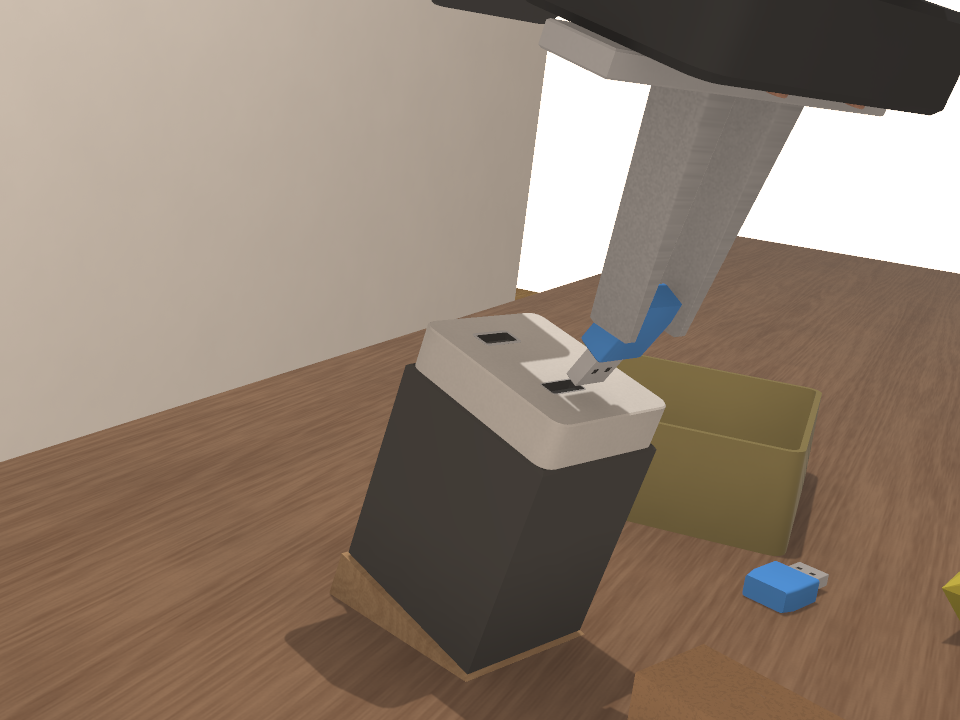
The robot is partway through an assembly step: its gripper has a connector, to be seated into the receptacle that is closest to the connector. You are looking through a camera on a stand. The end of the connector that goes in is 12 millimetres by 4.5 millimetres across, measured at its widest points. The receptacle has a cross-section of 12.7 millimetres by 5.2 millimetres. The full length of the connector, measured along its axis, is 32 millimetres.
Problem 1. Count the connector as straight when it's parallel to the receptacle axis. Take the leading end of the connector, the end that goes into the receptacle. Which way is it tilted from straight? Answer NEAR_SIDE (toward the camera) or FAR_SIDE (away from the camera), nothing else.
FAR_SIDE
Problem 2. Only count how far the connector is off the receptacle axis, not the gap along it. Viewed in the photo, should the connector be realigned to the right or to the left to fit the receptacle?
Left
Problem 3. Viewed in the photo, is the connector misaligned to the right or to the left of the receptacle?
Right
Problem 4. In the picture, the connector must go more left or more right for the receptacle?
More left
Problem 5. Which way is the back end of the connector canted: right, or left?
It's canted right.
